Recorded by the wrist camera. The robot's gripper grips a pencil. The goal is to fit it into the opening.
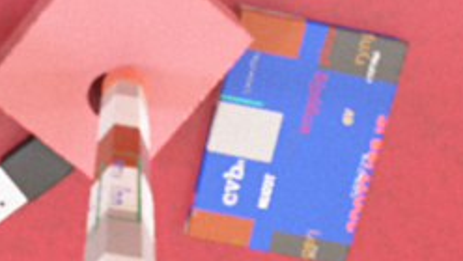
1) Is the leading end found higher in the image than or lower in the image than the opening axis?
Higher
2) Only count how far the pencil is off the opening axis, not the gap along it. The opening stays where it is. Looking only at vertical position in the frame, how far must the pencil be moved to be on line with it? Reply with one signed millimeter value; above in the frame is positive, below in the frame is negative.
-3.0 mm
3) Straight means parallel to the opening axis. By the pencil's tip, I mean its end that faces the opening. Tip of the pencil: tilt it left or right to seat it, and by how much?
Left by 2.2°
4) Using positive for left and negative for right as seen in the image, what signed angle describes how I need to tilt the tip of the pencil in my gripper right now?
2.2°
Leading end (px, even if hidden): (125, 85)
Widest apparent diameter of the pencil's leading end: 34 px
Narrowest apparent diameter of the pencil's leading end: 33 px
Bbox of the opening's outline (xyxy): [86, 71, 138, 121]
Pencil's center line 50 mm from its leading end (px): (123, 145)
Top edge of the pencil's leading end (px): (125, 68)
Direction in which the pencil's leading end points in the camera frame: [0.03, -0.30, 0.95]
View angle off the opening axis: 13.5 degrees
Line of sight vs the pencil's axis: 12.9 degrees
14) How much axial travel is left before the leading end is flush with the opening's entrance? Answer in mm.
Hard to tell from nearly end-on: about 0 to 23 mm. A side view would settle it.
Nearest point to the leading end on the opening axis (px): (112, 98)
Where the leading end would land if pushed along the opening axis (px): (124, 83)
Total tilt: 2.2 degrees
